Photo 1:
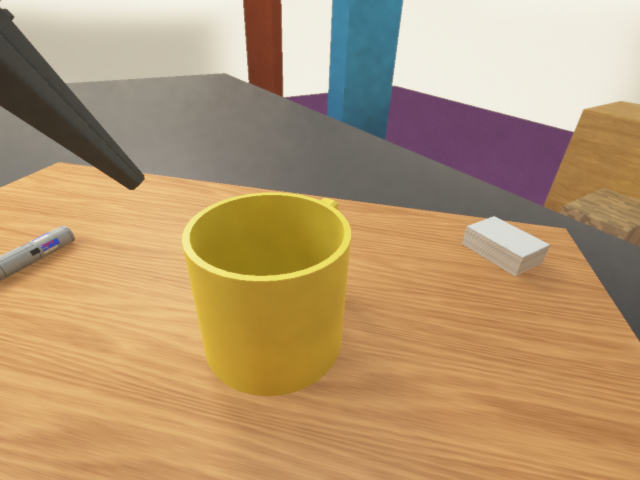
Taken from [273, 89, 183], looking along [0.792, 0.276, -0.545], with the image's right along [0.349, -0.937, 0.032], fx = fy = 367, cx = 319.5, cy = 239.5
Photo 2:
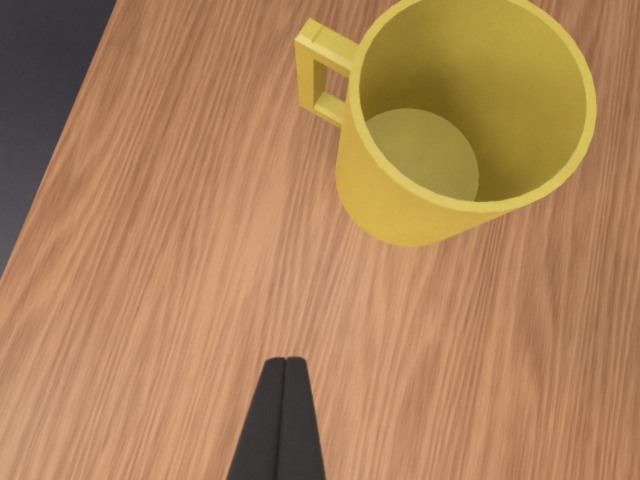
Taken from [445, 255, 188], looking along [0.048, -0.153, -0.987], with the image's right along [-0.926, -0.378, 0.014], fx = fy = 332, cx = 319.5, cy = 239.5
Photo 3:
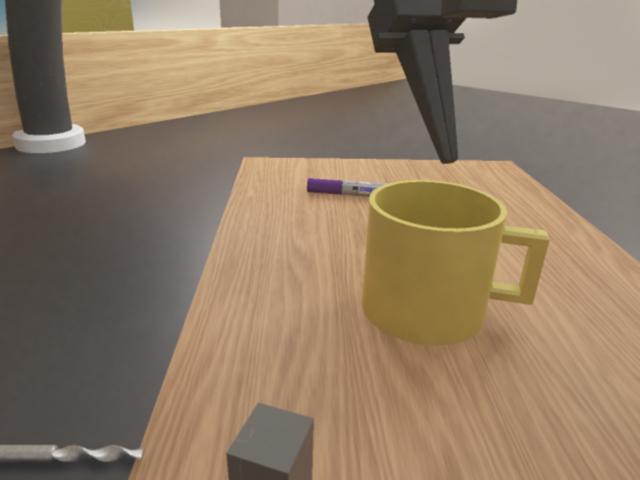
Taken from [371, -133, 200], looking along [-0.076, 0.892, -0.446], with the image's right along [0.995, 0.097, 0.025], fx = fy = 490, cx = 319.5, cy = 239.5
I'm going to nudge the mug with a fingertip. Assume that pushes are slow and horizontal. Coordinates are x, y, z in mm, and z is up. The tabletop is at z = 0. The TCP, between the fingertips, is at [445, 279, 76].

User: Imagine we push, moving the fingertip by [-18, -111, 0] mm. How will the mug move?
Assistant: It slides along with almost no turn.

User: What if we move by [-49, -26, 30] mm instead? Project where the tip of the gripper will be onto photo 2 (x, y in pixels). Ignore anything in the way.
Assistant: [509, 366]

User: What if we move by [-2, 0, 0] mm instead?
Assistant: [293, 367]
